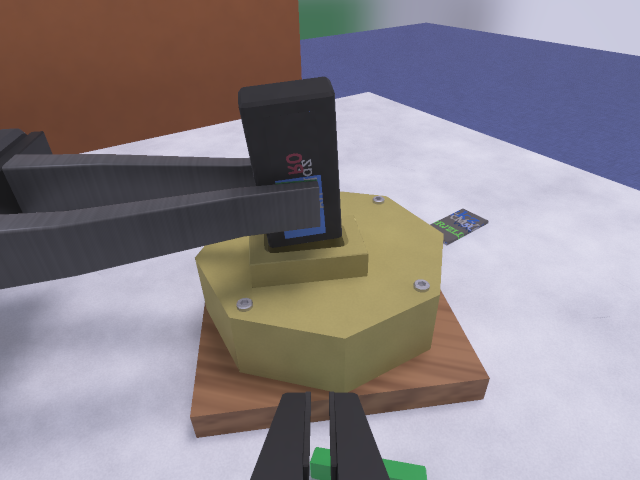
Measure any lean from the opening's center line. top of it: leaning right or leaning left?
left
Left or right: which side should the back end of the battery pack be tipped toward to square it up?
Right
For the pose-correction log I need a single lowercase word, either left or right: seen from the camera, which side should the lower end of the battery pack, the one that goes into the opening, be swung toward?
left
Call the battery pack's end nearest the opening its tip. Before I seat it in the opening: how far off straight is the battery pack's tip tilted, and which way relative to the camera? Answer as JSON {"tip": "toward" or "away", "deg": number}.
{"tip": "away", "deg": 10}
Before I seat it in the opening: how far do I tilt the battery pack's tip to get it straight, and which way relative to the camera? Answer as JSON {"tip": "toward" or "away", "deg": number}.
{"tip": "toward", "deg": 10}
